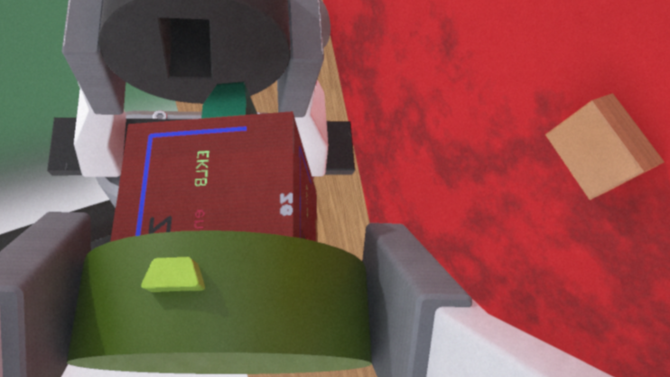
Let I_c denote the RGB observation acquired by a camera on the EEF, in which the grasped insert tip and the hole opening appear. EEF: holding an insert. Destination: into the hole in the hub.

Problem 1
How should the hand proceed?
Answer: Swing the insert's tail end 3.0° right, pivoting on its leading end. Turn it 15.5° clockwise, as seen from its tail end. Move the insert 10.3 mm left. Then guide it straight in.
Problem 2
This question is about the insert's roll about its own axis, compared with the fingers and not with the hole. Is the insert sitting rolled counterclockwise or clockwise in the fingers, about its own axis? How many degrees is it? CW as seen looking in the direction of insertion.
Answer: Counterclockwise, 15.5°
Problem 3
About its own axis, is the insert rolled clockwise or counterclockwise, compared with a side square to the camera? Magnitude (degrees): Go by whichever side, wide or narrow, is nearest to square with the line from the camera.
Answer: Counterclockwise, 15.5°
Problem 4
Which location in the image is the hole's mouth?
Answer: (187, 51)
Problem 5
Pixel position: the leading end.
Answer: (238, 99)
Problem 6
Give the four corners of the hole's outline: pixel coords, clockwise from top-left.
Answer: (159, 18), (209, 20), (211, 78), (169, 77)
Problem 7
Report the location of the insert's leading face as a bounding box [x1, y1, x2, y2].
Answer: [217, 81, 257, 115]
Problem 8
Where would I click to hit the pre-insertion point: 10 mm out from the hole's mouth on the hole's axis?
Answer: (186, 92)
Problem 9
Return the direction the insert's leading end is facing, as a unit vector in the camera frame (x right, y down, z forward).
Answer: [-0.01, -0.91, 0.42]
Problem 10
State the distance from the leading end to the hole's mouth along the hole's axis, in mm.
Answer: 11.4 mm
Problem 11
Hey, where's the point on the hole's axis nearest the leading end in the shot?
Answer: (186, 99)
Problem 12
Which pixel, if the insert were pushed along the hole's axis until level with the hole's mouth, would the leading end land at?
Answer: (238, 52)
